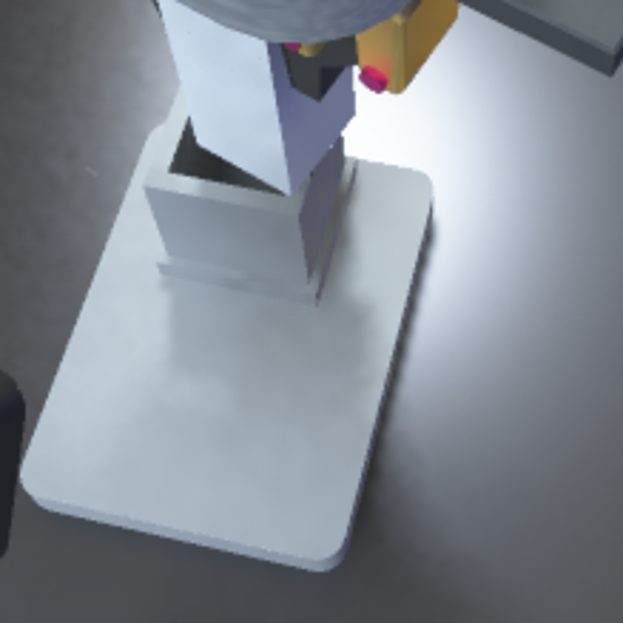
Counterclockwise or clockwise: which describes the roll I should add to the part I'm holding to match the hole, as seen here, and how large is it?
Counterclockwise, 20°.

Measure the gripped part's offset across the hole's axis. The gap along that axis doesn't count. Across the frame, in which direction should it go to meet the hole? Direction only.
left

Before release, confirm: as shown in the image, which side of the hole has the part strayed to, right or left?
Right

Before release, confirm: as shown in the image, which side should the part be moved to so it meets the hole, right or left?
Left
